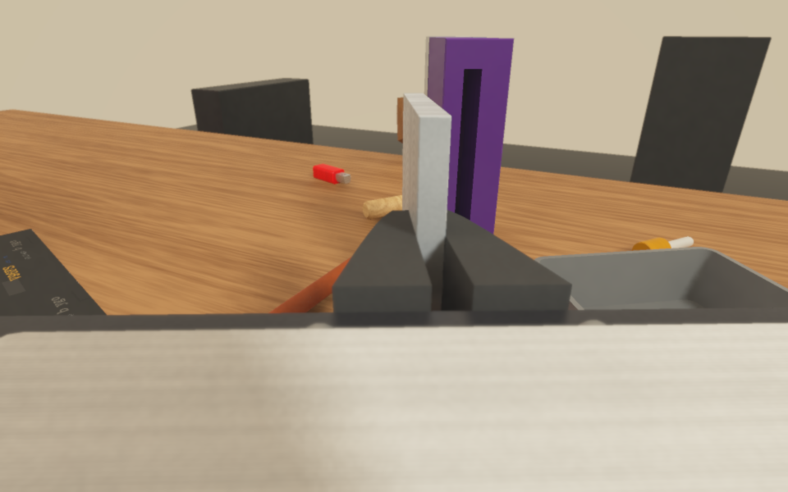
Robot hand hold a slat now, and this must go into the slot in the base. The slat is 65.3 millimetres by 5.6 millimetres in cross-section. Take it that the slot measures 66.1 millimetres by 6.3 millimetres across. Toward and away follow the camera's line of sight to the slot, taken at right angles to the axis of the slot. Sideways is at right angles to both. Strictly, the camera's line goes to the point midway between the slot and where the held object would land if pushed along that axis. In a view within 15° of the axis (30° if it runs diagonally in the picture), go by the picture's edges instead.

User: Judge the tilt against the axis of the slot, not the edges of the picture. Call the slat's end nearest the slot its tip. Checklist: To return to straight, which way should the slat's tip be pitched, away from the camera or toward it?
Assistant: The tip should be pitched 3° toward the camera.
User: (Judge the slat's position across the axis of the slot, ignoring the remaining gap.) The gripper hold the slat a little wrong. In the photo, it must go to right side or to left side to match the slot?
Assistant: Right side
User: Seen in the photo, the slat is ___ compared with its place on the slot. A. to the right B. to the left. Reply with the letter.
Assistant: B
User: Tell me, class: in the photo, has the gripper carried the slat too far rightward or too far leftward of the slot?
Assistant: It has carried it too far leftward.
